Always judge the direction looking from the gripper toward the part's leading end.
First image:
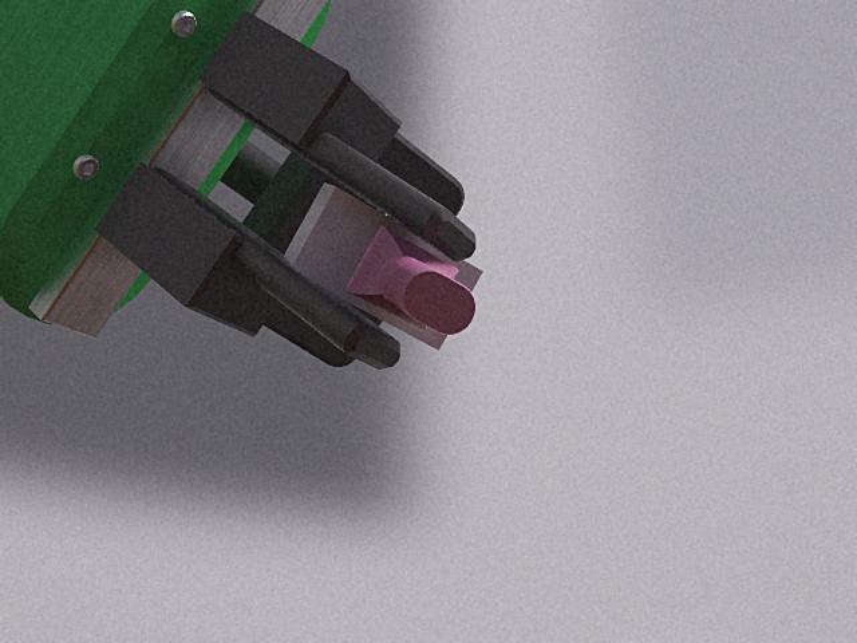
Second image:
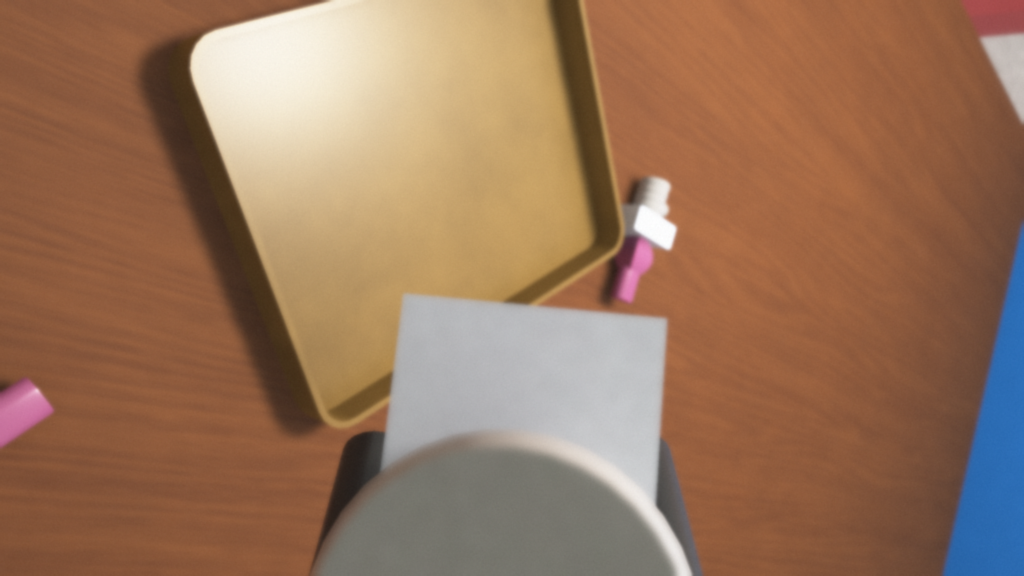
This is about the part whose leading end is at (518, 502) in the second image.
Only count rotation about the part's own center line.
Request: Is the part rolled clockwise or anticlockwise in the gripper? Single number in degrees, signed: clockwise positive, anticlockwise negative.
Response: +6
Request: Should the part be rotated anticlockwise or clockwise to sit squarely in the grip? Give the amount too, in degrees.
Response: 6° anticlockwise
